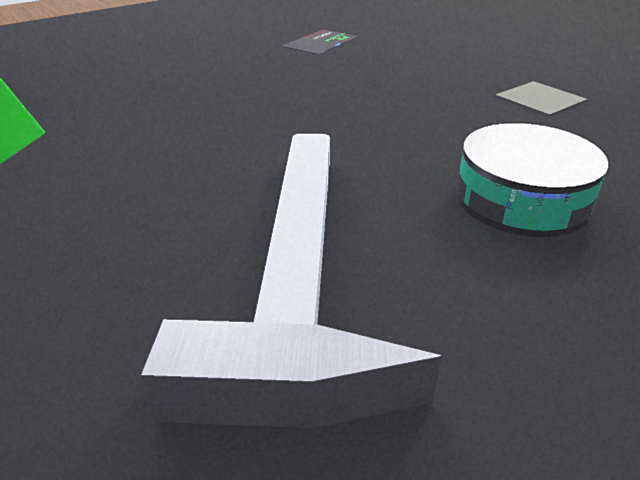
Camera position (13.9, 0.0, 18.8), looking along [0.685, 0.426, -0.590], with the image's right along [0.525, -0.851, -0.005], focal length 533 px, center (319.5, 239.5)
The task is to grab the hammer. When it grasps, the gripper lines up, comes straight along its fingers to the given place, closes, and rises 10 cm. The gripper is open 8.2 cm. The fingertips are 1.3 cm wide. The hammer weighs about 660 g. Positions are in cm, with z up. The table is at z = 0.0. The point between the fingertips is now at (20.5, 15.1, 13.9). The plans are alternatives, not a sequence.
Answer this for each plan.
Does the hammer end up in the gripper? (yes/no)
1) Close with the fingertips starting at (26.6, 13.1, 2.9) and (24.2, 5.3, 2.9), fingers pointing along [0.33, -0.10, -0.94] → no
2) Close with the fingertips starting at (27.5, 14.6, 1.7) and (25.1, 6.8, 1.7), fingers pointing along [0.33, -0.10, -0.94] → no
